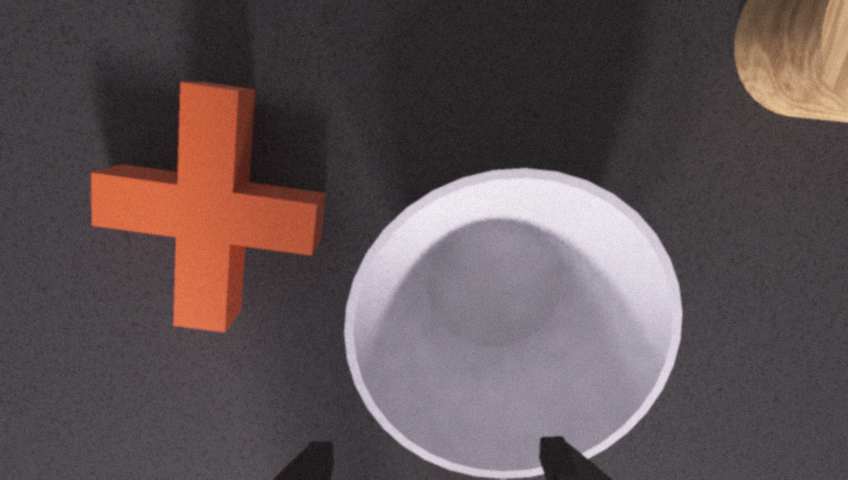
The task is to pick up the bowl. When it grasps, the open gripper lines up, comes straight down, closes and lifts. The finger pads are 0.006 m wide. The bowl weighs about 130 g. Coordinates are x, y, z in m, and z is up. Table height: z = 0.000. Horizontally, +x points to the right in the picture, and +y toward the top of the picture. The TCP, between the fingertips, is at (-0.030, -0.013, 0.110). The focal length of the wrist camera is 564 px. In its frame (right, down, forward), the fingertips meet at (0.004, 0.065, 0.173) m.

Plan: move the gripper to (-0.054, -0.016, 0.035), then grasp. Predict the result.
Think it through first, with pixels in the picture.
Open fingertips: (302, 348) and (446, 345)
Their height above the table: 0.035 m
Way in: clear.
The fingers overlap it by 0.024 m from their tips.
Width at the pads: 0.018 m
Once gripped, the pads press on it about 20° from head-on.
Weight: about 130 g
Center of mass: (501, 304), 0.058 m horizontally from the middle of where it's gripped
That's more twist than the pads can resist.
Answer: It swings in the fingers, since they grip too far from its center of mass.

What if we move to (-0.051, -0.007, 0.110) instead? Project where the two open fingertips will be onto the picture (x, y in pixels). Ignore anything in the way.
(264, 436) and (471, 431)

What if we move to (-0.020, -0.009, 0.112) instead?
(364, 444) and (572, 439)

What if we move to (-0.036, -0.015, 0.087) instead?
(325, 414) and (507, 410)
